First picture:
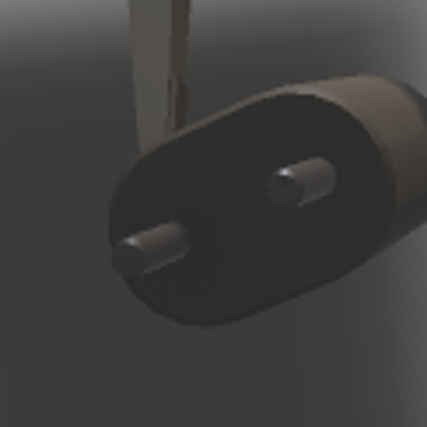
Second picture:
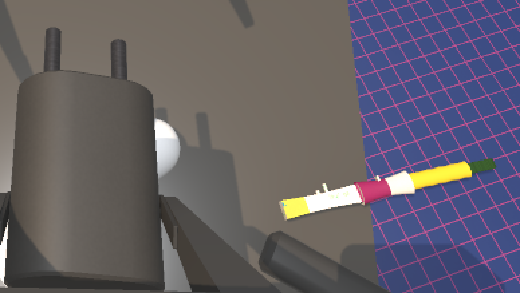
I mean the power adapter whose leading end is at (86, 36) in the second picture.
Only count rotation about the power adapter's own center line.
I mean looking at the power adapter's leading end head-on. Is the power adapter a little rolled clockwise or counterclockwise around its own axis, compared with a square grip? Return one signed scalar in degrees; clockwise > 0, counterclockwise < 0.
-17
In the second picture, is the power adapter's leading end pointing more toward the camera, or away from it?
Away
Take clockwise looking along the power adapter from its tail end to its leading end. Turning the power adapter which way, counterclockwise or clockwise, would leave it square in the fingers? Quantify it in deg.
Counterclockwise, 17°
